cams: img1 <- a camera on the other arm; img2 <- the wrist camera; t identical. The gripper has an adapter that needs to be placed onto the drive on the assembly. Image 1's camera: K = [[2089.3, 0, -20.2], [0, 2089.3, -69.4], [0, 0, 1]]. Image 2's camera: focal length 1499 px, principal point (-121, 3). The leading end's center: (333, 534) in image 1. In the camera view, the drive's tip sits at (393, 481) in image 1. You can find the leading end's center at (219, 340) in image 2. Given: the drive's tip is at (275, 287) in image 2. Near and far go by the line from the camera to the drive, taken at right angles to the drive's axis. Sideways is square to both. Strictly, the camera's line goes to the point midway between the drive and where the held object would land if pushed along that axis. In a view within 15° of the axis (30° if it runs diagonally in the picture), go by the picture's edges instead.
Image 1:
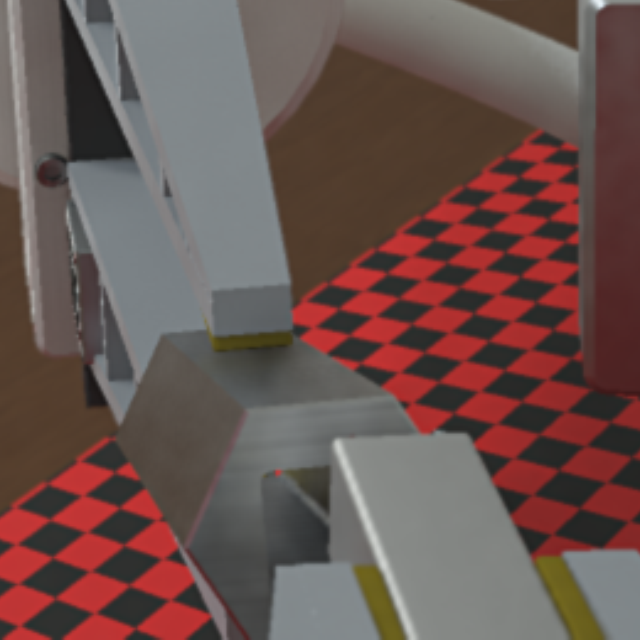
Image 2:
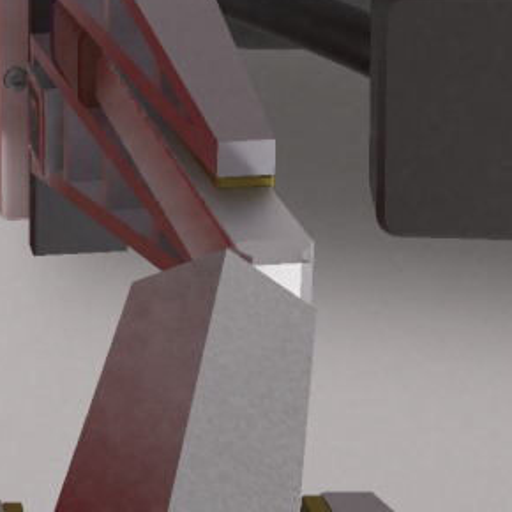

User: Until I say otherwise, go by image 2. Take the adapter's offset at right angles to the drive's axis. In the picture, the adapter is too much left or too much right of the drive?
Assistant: Too much left

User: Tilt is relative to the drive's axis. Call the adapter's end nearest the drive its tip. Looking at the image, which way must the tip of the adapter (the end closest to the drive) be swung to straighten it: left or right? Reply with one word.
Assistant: left

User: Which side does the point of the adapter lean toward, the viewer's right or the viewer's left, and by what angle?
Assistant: The viewer's right, 18°

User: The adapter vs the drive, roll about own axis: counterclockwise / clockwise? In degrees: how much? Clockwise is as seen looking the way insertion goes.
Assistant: clockwise, 2°

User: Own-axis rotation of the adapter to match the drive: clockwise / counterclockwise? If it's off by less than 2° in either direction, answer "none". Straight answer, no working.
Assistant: counterclockwise
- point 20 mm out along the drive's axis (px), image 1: (335, 344)
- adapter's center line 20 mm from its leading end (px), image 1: (283, 484)
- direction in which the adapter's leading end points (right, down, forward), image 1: [0.04, -0.08, -1.00]
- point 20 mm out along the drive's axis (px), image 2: (339, 379)
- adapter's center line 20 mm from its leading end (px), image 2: (198, 443)
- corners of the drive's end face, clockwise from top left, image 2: (242, 257), (312, 253), (309, 317), (239, 321)
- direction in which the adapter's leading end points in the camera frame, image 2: [0.31, -0.28, 0.91]
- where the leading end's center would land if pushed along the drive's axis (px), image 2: (204, 314)
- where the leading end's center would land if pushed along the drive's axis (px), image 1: (350, 582)

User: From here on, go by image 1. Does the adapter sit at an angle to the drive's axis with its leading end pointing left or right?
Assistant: right

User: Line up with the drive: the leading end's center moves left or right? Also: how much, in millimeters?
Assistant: right, 5.3 mm

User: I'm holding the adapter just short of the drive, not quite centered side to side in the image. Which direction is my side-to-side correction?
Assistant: Rightward.
